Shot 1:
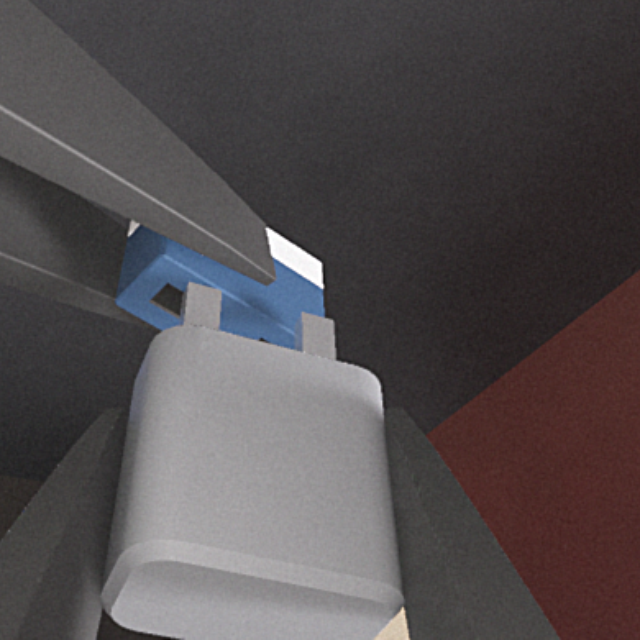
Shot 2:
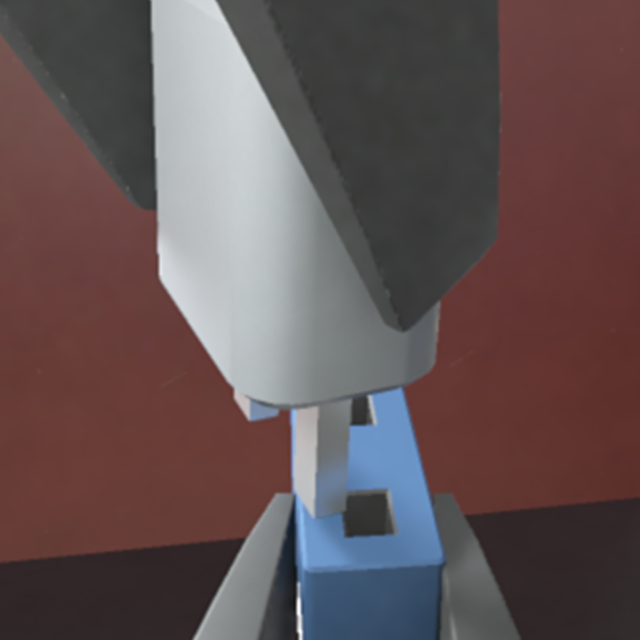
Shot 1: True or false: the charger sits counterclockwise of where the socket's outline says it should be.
True.
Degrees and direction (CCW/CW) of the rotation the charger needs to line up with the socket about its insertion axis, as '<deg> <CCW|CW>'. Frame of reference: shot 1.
19 CW
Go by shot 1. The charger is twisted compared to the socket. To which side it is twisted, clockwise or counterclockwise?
Counterclockwise
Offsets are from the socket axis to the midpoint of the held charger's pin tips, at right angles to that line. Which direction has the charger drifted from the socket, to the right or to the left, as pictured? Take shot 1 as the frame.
It has drifted to the right.
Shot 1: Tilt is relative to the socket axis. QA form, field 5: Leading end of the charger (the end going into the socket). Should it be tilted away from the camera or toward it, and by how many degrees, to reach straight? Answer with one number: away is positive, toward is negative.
2°
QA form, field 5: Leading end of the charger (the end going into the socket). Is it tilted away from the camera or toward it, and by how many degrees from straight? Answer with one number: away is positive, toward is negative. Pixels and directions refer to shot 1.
-2°
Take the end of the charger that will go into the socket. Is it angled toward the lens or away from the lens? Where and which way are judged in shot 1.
Toward the lens
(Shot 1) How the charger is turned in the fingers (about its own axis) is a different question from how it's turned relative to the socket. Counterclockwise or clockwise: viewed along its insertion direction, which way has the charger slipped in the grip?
It has slipped clockwise in the grip.
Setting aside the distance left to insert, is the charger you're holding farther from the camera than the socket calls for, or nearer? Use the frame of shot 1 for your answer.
Nearer
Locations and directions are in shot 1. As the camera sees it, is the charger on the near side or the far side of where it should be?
the near side
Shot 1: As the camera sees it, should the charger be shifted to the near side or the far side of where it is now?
the far side
